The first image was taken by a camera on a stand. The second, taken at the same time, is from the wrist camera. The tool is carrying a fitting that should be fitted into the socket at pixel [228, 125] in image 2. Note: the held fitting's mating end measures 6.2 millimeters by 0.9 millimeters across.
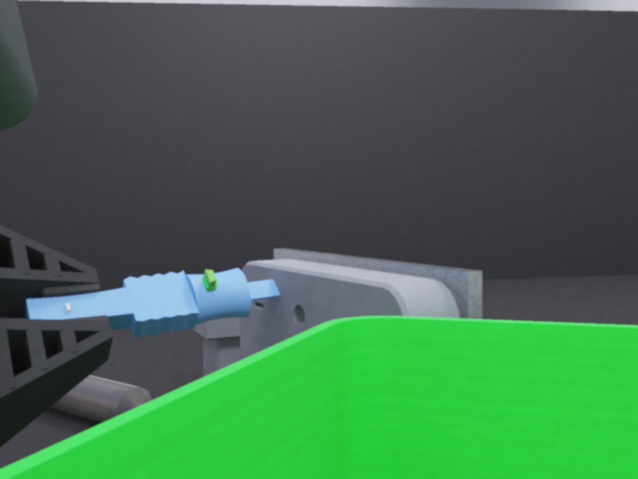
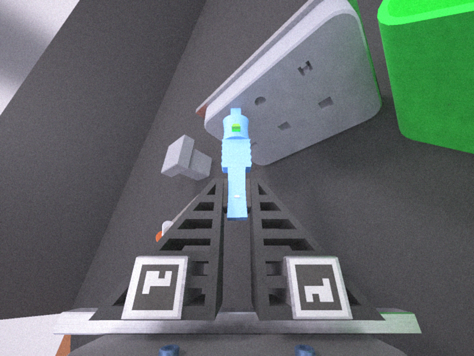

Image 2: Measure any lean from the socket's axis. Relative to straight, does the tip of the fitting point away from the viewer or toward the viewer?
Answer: toward
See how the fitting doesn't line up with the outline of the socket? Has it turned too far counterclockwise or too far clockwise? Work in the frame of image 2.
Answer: clockwise
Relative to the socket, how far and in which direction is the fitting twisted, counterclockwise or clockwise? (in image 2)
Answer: It's twisted 44° clockwise.
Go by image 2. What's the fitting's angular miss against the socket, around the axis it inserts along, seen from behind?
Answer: 44 degrees clockwise
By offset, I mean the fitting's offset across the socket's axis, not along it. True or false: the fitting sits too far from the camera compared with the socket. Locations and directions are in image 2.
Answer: False
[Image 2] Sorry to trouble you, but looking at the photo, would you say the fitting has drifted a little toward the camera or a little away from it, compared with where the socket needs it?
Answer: toward
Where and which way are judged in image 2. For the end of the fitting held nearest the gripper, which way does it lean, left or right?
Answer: right
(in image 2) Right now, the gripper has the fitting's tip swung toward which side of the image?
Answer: Left
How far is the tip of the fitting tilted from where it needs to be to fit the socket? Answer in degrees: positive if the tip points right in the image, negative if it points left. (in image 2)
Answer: -2°
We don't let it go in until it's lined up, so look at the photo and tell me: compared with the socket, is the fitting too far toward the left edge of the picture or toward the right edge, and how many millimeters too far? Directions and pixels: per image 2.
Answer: Toward the right edge, 5 mm
